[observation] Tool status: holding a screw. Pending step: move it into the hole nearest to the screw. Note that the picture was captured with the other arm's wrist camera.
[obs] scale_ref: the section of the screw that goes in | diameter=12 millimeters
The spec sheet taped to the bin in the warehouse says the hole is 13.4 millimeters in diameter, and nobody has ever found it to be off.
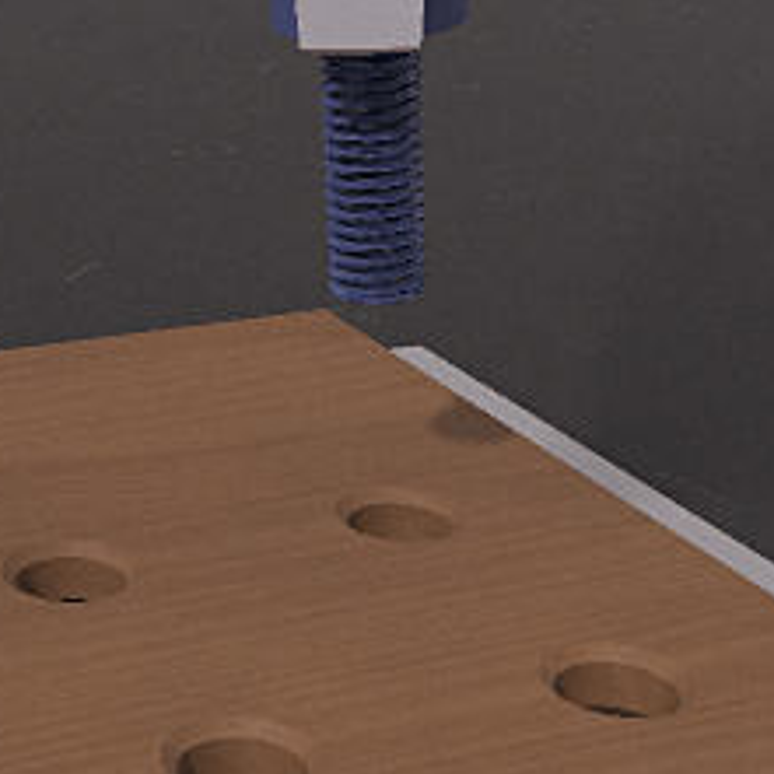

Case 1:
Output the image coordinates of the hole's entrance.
(400, 513)
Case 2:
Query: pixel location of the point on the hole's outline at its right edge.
(454, 518)
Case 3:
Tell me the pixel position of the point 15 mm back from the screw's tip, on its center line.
(373, 171)
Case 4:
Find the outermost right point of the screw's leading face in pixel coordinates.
(425, 288)
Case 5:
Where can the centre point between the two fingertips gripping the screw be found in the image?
(365, 25)
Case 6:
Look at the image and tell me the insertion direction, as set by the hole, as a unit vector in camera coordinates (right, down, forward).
[-0.01, 0.94, 0.34]
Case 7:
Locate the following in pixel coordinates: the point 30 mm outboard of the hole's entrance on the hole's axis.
(417, 289)
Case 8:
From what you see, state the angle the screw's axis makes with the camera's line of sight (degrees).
69
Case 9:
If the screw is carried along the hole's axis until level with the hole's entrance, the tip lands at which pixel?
(362, 512)
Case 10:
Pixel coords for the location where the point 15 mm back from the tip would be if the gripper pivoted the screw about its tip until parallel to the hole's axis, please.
(385, 170)
